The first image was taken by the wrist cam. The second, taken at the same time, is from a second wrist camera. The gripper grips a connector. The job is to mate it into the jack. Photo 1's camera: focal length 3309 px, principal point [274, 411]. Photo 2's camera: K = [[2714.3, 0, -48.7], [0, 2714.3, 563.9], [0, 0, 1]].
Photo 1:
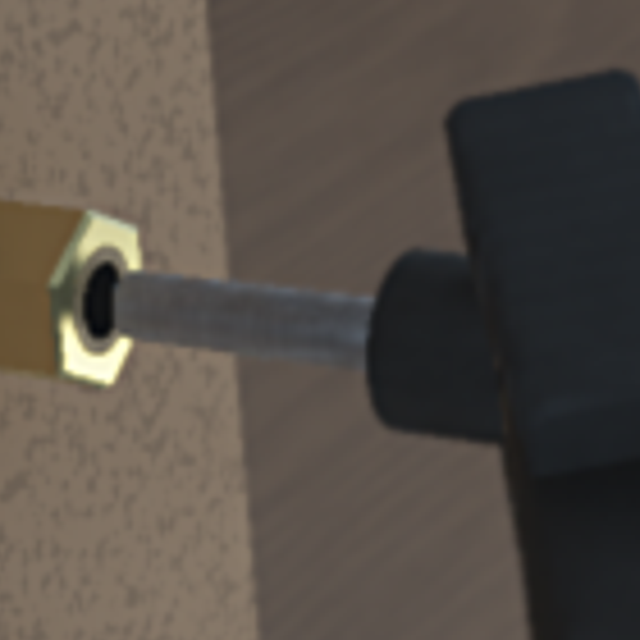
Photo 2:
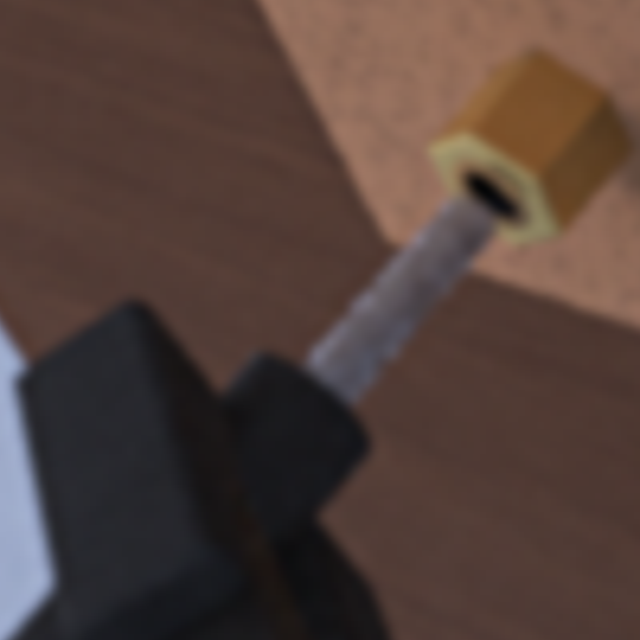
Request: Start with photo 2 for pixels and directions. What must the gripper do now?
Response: It's lined up and straight, so push it straight in.
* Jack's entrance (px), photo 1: [102, 301]
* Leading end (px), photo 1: [122, 303]
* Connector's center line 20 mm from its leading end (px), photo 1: [440, 344]
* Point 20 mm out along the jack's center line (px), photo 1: [418, 342]
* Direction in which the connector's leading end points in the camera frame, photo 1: [-0.88, -0.13, 0.46]
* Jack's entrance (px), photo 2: [491, 195]
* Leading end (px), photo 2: [478, 209]
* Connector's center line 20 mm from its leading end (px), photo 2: [291, 427]
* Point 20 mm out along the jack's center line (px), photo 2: [303, 412]
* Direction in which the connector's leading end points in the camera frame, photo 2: [0.65, -0.74, 0.20]
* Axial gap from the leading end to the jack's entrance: 1 mm
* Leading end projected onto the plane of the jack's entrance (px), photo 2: [491, 195]
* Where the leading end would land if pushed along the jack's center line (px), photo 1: [102, 300]
